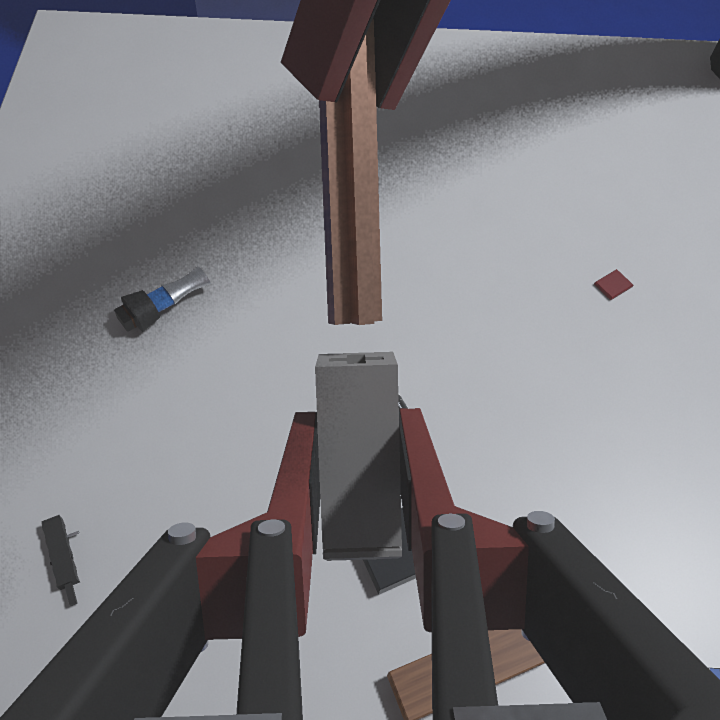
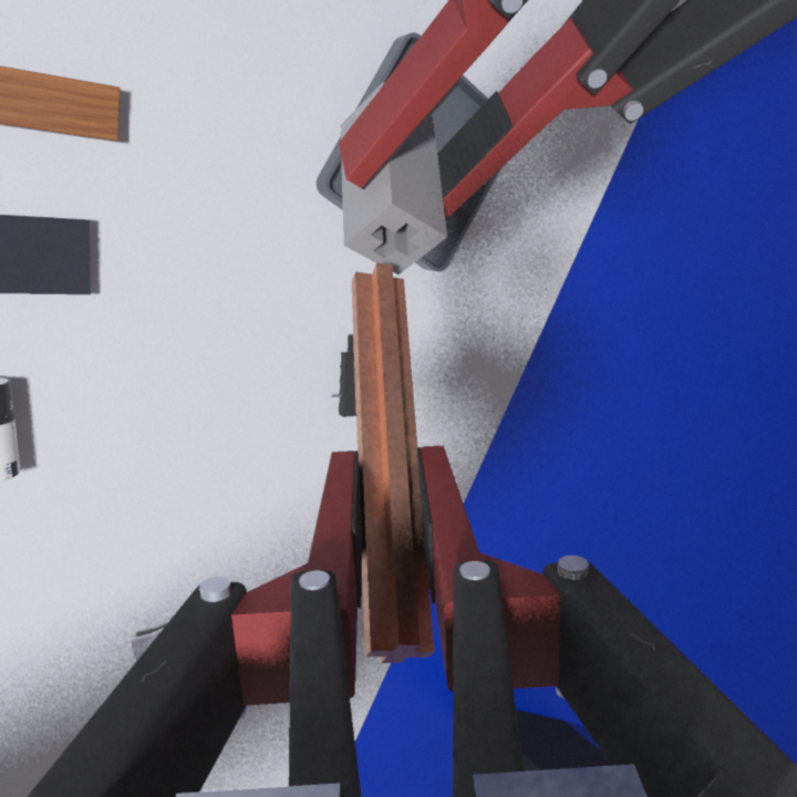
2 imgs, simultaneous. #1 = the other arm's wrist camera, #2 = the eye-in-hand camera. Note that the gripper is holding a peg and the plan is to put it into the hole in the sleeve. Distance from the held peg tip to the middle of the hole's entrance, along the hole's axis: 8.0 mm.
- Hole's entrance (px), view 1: (356, 358)
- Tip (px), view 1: (355, 322)
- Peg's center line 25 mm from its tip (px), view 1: (351, 219)
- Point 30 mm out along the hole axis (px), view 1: (352, 231)
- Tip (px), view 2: (377, 280)
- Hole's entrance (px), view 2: (395, 241)
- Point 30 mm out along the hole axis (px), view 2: (402, 335)
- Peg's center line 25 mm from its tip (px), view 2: (382, 360)
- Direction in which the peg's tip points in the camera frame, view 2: [-0.06, -0.85, 0.53]
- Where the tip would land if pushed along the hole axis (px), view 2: (376, 256)
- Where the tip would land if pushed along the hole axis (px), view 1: (356, 354)
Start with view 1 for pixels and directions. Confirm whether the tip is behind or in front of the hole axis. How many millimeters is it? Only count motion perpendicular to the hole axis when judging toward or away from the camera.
7 mm behind
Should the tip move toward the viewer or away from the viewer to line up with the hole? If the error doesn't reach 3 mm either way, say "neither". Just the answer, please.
Toward
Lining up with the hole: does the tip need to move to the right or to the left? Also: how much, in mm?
0 mm
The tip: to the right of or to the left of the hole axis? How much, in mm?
0 mm
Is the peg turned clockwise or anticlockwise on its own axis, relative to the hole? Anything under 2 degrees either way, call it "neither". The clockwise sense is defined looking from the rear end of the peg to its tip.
Anticlockwise
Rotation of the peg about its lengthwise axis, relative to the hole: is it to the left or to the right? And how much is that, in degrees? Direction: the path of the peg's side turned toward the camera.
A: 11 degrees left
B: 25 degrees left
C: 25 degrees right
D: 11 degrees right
C
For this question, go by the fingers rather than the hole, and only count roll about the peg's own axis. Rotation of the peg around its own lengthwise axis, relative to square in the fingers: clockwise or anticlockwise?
Clockwise
